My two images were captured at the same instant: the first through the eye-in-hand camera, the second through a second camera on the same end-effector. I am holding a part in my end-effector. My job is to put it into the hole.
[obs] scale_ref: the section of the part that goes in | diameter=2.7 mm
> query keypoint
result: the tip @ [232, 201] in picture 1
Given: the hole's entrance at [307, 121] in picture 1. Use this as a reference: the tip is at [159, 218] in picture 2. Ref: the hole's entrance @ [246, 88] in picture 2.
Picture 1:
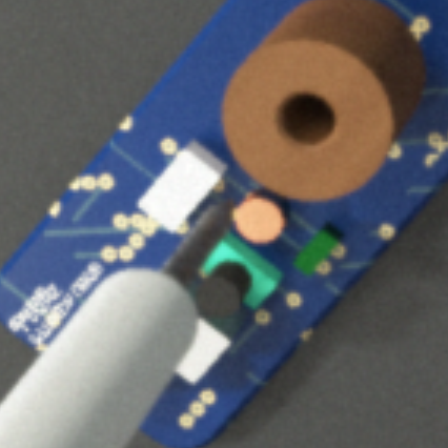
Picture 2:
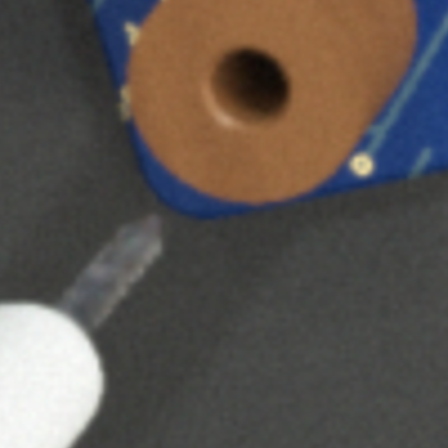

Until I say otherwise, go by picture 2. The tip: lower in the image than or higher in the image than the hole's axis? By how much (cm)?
lower, 0.1 cm
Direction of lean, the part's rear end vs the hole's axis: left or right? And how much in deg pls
0°
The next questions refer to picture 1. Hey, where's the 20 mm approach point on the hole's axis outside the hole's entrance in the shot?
[250, 196]
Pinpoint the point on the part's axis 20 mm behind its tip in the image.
[160, 297]
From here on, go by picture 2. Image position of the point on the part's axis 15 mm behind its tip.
[79, 311]
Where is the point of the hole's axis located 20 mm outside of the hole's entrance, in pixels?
[161, 186]
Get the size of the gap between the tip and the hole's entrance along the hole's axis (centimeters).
2.4 cm
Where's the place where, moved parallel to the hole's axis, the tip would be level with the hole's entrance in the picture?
[263, 95]
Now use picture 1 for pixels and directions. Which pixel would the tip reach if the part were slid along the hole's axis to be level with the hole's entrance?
[303, 109]
